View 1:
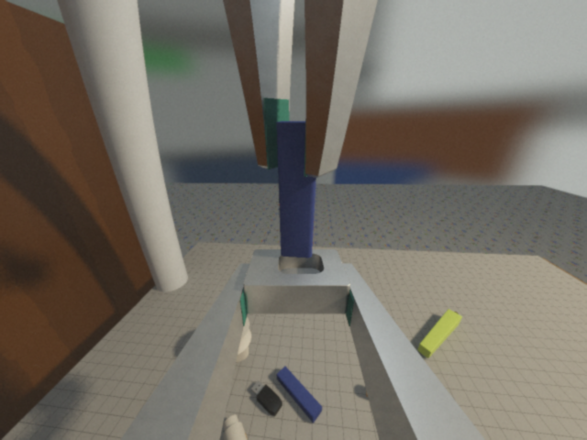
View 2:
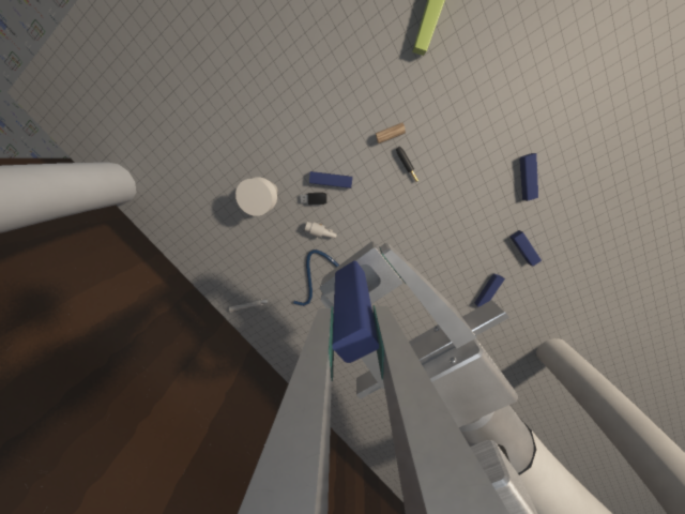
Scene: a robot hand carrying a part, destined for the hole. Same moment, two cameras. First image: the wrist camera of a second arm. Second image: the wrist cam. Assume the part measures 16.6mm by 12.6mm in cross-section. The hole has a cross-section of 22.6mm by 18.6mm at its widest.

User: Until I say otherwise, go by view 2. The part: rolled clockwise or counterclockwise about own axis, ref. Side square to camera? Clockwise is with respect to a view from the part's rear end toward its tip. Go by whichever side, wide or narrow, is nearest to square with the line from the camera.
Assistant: counterclockwise
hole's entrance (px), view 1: (300, 262)
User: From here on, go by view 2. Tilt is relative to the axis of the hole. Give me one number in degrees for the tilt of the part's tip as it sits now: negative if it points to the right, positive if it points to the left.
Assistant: +4°
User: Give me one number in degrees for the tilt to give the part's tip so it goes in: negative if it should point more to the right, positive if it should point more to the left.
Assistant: -4°
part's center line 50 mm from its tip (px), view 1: (297, 155)
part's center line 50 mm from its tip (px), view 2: (353, 324)
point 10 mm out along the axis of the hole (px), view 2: (361, 288)
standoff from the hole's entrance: 1.8 mm
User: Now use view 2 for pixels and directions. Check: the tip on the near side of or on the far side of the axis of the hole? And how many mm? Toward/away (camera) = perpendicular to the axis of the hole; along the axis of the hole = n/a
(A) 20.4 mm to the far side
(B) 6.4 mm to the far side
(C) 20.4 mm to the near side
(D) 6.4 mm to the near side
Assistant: D
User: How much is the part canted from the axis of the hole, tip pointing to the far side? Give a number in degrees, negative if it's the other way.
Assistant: -5
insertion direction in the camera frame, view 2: [0.07, -0.33, 0.94]
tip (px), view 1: (296, 250)
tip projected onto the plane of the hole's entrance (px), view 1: (296, 253)
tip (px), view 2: (350, 273)
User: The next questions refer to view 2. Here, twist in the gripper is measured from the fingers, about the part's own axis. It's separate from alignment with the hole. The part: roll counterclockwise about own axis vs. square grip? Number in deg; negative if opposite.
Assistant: 31
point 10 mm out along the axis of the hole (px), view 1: (300, 245)
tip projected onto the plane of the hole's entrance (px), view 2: (350, 272)
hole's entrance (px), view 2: (361, 281)
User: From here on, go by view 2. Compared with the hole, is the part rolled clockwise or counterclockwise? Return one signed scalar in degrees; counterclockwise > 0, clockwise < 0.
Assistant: -5
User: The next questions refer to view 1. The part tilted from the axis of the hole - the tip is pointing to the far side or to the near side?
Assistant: far side
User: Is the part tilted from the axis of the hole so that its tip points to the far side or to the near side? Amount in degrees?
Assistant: far side, 6°
